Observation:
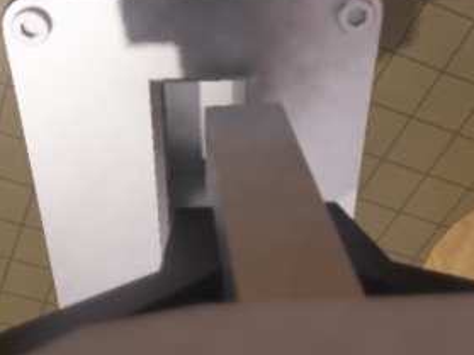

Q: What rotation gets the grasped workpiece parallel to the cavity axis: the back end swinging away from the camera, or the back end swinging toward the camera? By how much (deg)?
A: 2° away

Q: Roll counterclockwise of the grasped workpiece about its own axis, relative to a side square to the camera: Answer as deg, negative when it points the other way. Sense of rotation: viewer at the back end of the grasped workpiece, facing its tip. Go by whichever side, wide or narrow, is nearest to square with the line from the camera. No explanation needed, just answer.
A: -11

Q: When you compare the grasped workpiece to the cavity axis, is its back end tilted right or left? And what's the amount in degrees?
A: 2° right
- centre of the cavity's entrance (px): [204, 174]
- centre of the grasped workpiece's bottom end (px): [241, 191]
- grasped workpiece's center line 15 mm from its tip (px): [253, 245]
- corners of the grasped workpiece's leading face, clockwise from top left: [204, 105], [280, 100], [272, 264], [207, 268]
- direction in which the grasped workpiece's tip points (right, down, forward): [-0.06, -0.47, 0.88]
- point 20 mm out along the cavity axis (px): [210, 244]
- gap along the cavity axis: 8.2 mm
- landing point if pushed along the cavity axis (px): [236, 165]
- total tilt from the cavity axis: 3°
